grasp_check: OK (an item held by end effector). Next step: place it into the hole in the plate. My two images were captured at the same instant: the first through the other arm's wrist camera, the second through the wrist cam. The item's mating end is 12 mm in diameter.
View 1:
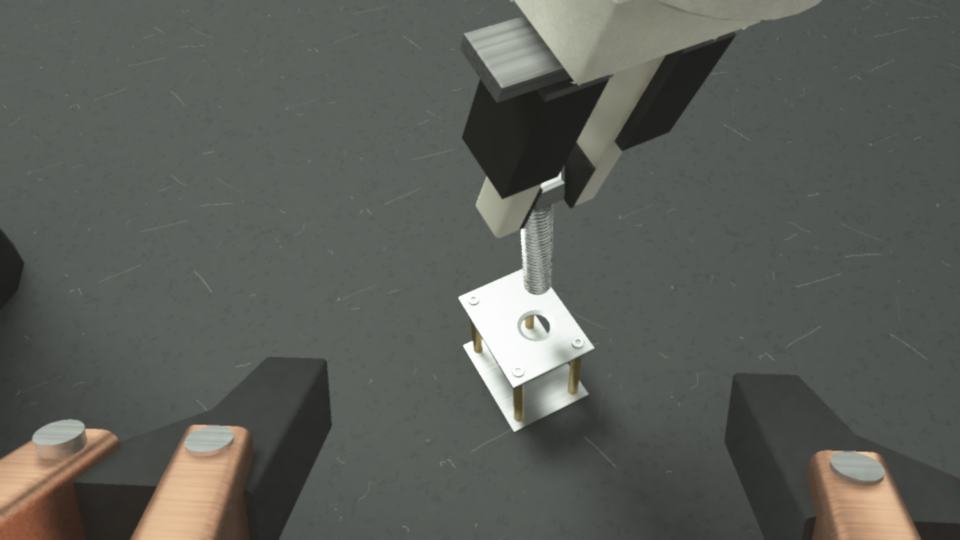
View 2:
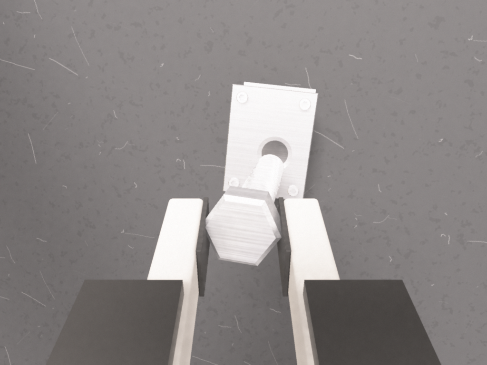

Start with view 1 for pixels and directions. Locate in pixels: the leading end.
[537, 284]

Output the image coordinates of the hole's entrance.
[535, 325]

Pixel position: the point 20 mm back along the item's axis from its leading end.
[537, 255]

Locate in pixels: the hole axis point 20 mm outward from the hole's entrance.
[536, 299]

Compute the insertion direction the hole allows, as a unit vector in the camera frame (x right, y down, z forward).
[0.05, 0.60, 0.80]

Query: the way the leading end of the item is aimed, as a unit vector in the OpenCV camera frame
[0.07, 0.57, 0.82]

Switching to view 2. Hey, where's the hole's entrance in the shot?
[274, 153]

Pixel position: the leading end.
[270, 167]

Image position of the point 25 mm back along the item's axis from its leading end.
[262, 184]

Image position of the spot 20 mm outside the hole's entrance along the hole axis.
[271, 162]

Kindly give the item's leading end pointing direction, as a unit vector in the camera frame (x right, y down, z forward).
[0.17, -0.27, 0.95]

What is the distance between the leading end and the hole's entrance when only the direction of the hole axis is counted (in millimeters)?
31.2

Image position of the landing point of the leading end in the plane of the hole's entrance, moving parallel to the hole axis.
[275, 154]

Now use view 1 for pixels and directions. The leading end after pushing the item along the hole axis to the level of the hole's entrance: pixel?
[536, 325]

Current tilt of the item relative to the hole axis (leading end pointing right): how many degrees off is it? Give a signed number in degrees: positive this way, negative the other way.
1

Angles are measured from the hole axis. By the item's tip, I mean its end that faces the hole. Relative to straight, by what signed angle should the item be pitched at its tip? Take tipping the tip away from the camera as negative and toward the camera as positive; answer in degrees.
+2°

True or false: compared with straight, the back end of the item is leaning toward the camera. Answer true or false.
true
